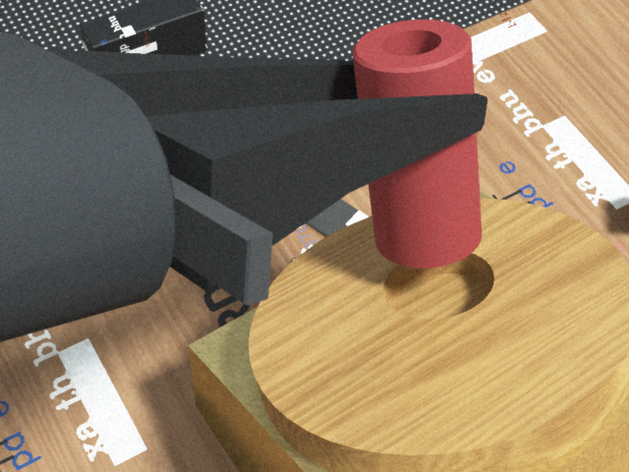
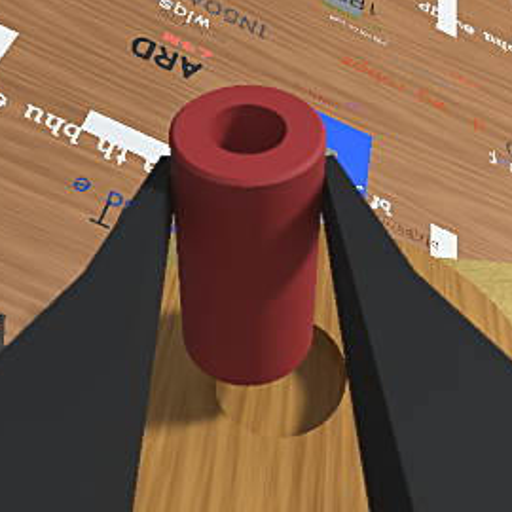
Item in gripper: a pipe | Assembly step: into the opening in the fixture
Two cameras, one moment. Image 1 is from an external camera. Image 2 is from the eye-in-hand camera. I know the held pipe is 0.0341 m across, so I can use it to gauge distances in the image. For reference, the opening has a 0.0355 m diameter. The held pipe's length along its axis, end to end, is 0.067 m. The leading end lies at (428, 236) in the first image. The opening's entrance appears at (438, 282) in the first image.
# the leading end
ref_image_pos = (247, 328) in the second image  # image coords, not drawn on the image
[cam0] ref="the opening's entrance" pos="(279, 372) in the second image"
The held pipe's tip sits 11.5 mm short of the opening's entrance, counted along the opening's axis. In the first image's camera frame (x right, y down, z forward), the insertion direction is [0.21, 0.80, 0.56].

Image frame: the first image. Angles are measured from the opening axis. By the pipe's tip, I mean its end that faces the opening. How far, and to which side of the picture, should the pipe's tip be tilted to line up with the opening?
4° to the right
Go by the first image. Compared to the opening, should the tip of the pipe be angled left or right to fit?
Right.
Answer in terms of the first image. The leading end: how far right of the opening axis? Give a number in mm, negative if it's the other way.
-0.5
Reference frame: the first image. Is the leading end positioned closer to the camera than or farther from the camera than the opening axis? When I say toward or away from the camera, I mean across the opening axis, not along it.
farther
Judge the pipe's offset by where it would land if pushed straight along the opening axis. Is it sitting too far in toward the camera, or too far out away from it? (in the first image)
Too far out away from it
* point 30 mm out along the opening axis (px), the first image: (424, 205)
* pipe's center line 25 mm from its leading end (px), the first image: (422, 169)
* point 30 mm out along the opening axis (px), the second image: (277, 304)
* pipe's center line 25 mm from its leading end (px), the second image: (247, 263)
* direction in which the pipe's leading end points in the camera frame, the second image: [0.00, 0.82, 0.57]
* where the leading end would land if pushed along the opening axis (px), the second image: (249, 353)
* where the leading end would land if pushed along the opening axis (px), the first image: (433, 264)
